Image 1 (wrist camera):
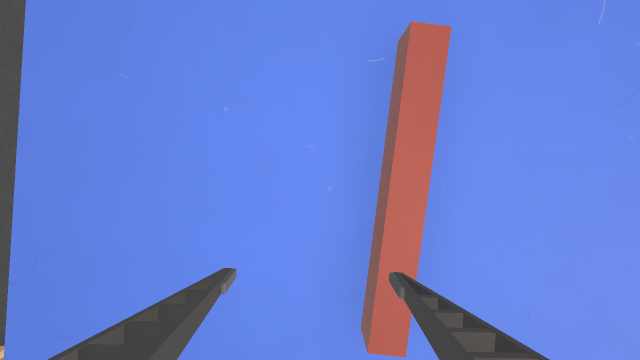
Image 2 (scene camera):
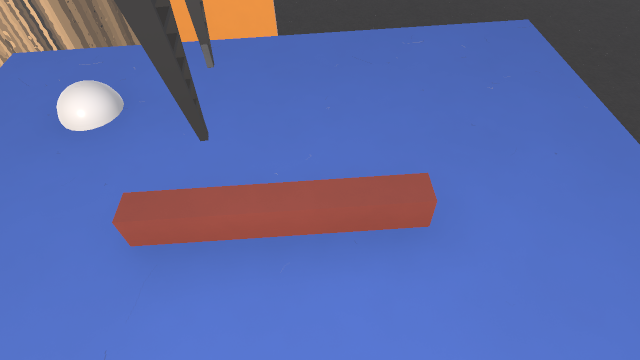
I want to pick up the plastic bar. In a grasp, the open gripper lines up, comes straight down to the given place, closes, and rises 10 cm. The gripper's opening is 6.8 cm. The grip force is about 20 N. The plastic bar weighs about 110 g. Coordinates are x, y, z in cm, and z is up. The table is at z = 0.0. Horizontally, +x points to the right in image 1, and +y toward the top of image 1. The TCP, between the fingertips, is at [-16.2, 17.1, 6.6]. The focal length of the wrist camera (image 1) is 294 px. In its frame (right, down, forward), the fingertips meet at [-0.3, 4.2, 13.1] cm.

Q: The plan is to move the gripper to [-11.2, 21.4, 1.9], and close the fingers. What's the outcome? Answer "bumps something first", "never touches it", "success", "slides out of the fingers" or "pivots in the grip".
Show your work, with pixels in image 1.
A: Open fingertips: [340, 171] and [453, 175]
Their height above the table: 1.9 cm
Way in: clear.
The fingers overlap it by 0.7 cm from their tips.
Width at the pads: 2.2 cm
Once gripped, the pads press on it head-on.
Weight: about 110 g
Center of mass: [401, 192], 1.2 cm horizontally from the middle of where it's gripped
The pads can hold that.
Answer: success

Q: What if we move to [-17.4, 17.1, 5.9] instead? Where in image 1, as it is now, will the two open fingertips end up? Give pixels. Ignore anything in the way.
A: [214, 267] and [359, 271]

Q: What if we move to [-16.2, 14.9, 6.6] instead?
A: [237, 320] and [388, 323]
